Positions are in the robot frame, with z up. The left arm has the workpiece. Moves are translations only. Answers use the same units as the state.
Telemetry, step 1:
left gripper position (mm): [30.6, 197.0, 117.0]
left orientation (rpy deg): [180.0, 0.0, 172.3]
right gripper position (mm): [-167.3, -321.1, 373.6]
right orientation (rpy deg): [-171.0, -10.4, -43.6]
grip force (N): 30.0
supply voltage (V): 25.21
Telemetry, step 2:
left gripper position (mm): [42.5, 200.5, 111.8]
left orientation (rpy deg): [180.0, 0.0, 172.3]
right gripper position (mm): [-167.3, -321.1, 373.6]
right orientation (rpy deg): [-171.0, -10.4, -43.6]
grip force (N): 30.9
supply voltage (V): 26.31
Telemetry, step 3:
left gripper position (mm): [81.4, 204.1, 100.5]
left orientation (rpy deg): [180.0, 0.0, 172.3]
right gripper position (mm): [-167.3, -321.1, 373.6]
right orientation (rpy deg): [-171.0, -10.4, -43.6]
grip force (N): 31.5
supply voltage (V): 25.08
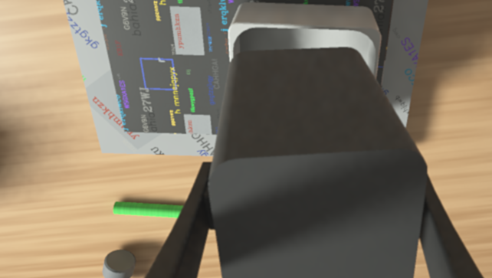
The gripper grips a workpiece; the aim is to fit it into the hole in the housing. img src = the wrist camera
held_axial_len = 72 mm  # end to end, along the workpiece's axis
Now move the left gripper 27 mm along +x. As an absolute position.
[108.4, 204.1, 100.5]
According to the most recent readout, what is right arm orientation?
[-171.0, -10.4, -43.6]
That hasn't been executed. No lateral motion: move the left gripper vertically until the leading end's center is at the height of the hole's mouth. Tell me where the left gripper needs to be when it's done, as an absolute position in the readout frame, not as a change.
[81.4, 204.1, 86.2]
